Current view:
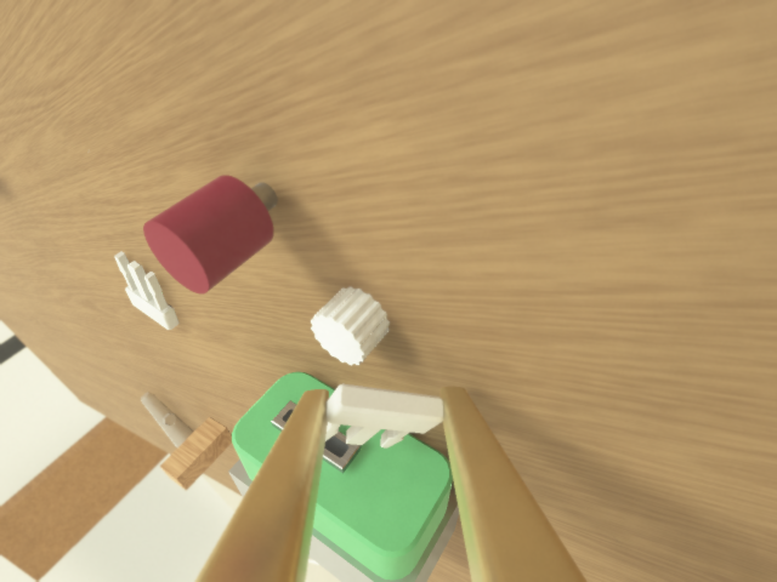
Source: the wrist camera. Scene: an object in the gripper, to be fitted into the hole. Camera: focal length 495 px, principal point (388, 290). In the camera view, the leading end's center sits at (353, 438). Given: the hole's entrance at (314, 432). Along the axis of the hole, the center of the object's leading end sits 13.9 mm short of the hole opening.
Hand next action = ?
Tilt the object's tail end 16 deg left and 17 deg away from the camera, pivoting on its leading end. Roll it 35 deg clockwise, as seen from its tail end. Shift the object 13.2 mm left and 13.1 mm away from the camera. Then slide it straight in.
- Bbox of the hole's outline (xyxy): [282, 409, 348, 457]
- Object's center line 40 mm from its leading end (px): (393, 402)
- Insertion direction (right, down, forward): [0.01, 0.69, 0.72]
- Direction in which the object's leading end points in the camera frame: [-0.33, 0.49, 0.81]
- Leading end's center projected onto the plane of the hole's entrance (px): (356, 456)
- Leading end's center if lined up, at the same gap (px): (310, 413)
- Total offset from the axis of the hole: 18.6 mm
